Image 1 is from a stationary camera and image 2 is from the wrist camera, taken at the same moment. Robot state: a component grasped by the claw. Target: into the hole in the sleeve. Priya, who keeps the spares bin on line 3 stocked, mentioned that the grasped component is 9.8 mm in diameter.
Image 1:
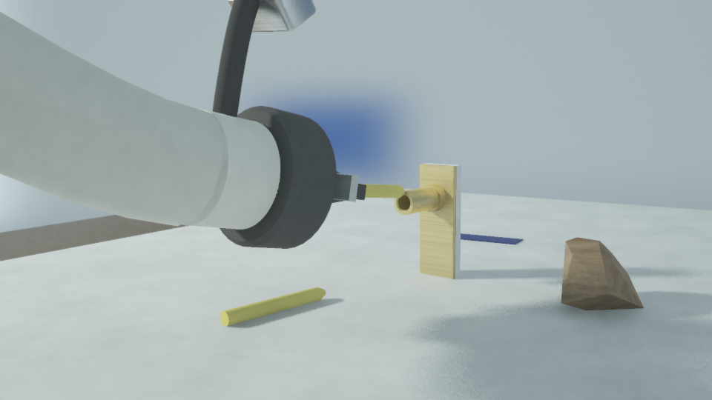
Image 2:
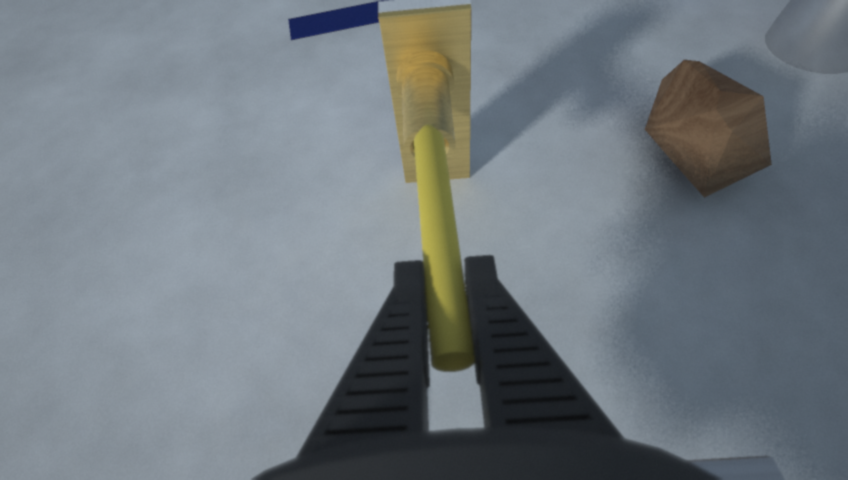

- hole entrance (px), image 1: (403, 203)
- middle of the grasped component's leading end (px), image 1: (402, 191)
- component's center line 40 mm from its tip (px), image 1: (368, 190)
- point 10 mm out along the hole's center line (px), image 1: (394, 204)
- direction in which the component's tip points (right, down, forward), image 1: [0.65, 0.00, 0.76]
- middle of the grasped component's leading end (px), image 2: (427, 130)
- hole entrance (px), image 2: (429, 147)
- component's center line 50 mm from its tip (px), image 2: (440, 245)
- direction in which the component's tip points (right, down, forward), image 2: [-0.06, -0.76, 0.65]
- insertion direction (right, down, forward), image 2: [-0.04, -0.83, 0.56]
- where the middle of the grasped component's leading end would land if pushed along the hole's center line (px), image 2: (427, 129)
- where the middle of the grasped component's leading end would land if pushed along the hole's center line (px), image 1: (403, 191)
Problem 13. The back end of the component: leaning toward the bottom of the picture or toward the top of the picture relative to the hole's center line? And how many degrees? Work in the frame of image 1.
up, 6°
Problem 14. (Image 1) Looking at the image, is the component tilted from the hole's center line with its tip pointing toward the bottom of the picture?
yes
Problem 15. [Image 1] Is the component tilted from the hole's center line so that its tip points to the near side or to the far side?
far side
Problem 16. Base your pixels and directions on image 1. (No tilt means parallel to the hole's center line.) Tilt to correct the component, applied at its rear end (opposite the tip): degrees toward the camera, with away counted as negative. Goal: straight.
-3°
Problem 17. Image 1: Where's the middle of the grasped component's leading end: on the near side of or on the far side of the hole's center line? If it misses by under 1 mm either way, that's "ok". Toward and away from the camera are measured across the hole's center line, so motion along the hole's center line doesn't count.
near side
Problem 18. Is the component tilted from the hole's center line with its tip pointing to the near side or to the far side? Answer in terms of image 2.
far side
